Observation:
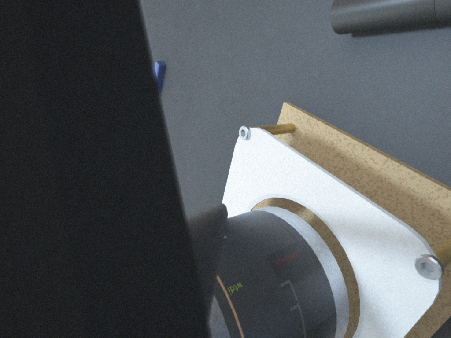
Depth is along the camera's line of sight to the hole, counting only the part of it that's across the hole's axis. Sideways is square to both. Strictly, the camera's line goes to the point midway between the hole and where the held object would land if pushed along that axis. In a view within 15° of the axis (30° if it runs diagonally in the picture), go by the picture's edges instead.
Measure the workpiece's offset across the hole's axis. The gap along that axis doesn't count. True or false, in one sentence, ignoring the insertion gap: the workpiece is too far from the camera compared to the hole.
False, it is not too far from the camera.
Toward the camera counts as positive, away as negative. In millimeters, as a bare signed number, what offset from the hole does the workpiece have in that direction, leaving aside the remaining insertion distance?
1.3
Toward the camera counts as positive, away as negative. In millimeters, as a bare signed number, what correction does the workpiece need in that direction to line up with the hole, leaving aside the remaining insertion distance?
-1.3
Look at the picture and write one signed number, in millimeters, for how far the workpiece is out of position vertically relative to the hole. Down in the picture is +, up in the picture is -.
+0.9 mm
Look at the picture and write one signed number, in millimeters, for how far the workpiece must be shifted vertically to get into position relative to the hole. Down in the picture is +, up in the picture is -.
-0.9 mm
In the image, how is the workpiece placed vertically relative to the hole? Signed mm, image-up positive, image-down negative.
-0.9 mm
